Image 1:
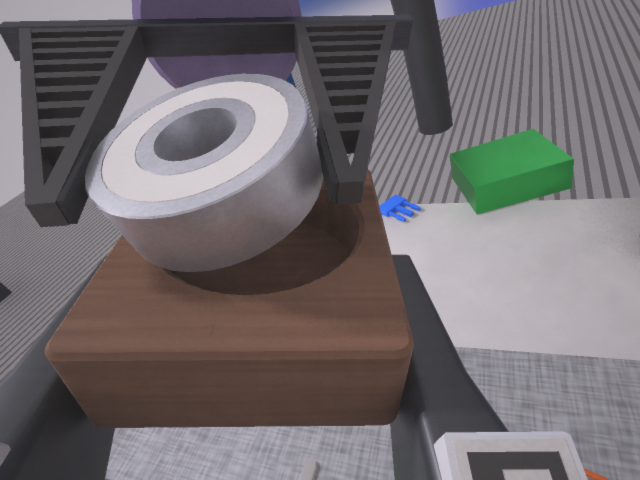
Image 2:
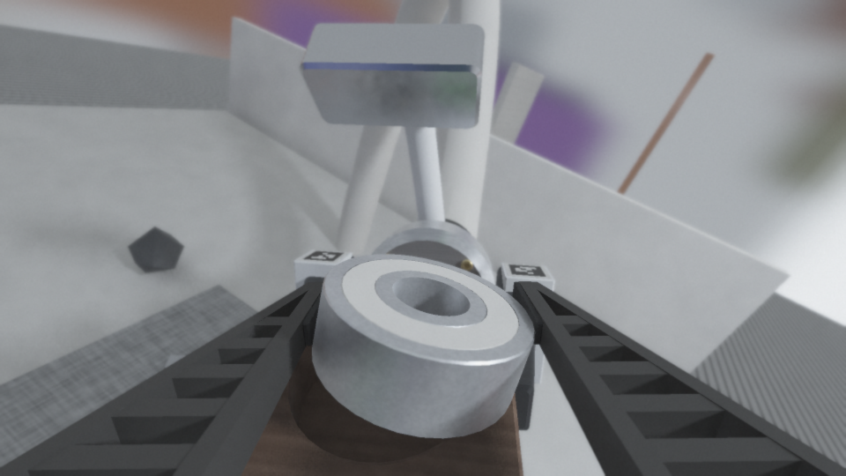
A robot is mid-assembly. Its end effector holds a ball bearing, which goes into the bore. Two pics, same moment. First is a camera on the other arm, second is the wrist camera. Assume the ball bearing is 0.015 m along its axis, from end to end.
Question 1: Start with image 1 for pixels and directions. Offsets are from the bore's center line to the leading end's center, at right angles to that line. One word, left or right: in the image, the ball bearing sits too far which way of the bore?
left
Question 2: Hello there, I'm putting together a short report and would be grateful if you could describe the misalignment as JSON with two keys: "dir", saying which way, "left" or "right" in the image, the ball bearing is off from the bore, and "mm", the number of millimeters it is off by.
{"dir": "left", "mm": 7}
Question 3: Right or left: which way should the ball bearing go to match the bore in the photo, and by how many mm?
Right, 7 mm
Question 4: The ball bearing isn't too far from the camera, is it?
Yes, it is.
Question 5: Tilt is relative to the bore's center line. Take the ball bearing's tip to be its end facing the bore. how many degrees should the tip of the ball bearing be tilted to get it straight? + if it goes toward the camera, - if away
+9.9°
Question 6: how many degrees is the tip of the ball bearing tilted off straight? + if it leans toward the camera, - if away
-9.9°
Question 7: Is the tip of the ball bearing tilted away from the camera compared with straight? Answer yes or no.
yes
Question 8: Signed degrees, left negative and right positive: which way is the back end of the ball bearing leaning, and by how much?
-14.3°
